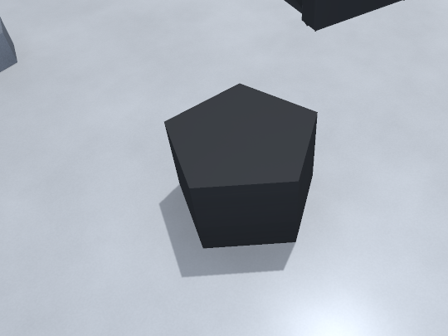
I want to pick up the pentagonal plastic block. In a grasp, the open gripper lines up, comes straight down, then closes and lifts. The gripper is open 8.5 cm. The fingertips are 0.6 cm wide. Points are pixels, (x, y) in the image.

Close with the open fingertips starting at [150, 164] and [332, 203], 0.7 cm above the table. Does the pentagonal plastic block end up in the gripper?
Yes.
